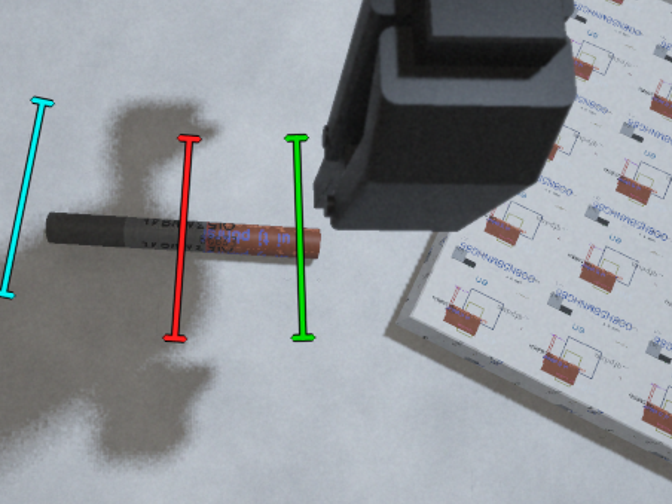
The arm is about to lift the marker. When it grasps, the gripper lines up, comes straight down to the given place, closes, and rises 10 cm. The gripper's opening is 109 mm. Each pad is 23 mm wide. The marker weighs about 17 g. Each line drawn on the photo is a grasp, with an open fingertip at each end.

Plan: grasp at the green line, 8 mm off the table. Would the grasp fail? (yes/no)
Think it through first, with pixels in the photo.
Open fingertips: [296, 137] and [303, 337]
Way in: clear.
The fingers overlap it by 9 mm from their tips.
Width at the pads: 15 mm
Once gripped, the pads press on it head-on.
Weight: about 17 g
Center of mass: [183, 235], 62 mm horizontally from the middle of where it's gripped
The pads can hold that.
Answer: no
